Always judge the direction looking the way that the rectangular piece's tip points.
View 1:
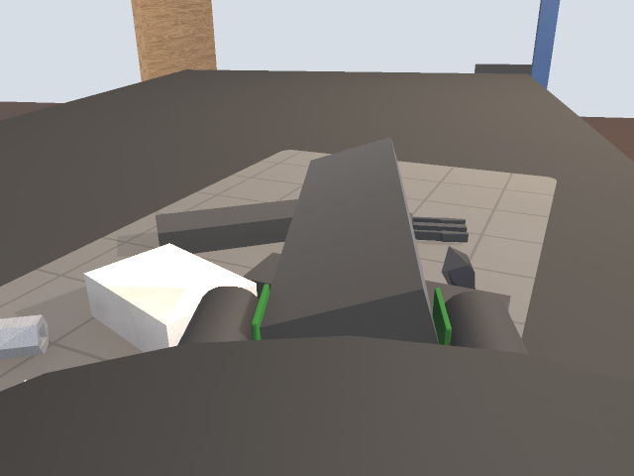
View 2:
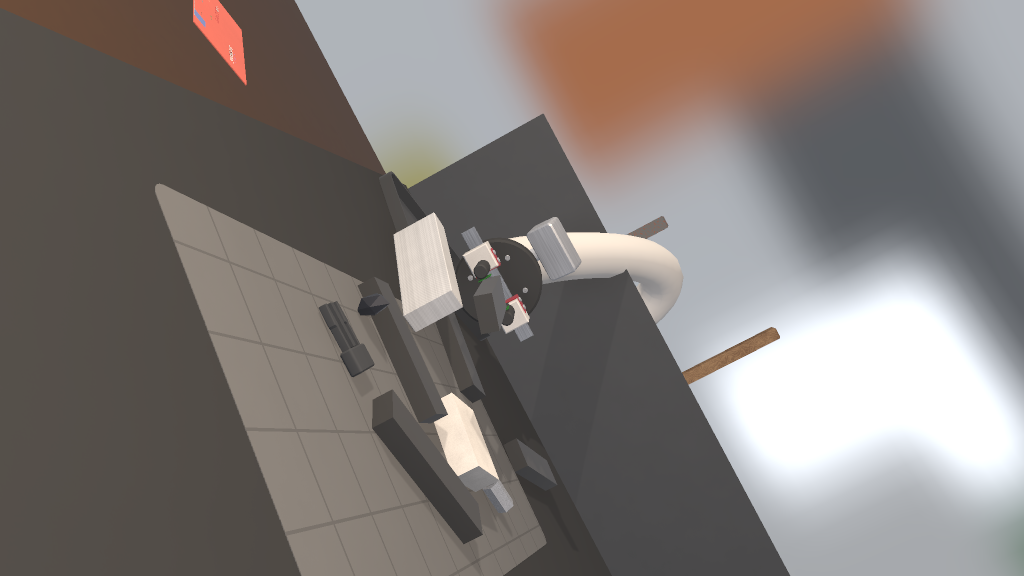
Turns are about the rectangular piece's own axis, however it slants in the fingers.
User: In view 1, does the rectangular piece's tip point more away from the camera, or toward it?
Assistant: Away
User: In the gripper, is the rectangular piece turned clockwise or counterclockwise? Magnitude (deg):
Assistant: Counterclockwise, 17°
